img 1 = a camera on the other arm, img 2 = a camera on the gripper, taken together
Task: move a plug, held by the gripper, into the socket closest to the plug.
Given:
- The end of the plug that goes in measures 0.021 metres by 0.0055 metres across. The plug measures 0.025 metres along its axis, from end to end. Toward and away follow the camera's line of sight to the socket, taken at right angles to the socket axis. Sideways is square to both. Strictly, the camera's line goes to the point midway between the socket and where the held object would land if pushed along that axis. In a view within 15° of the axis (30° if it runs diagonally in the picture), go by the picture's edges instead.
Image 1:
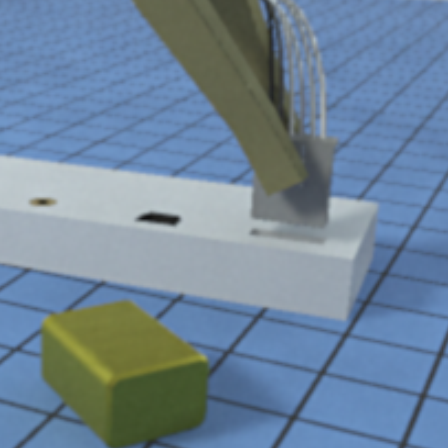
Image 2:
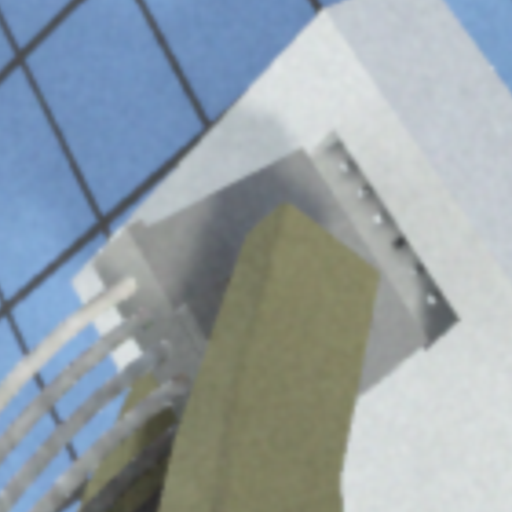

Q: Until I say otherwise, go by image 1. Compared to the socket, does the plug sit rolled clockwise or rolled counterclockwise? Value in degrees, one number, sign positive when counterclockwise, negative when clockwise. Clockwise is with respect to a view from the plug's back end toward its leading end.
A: 0

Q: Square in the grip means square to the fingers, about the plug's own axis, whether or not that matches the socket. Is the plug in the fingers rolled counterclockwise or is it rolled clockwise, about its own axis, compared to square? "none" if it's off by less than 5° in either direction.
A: none
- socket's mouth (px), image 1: [287, 236]
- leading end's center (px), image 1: [289, 220]
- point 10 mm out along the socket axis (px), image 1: [290, 203]
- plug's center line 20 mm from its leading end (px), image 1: [294, 152]
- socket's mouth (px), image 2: [378, 237]
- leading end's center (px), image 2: [349, 255]
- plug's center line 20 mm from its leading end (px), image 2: [214, 340]
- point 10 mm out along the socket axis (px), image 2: [317, 275]
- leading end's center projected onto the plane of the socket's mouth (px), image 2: [378, 237]
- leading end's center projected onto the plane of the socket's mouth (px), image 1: [287, 236]

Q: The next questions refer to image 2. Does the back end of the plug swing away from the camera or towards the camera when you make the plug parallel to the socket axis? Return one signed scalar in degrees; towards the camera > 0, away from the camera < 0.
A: 0

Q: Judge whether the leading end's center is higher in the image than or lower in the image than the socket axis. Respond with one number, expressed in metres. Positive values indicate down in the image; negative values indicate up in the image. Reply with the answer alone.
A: 0.0000

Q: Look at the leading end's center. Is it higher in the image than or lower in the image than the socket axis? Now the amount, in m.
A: 0.0000 m
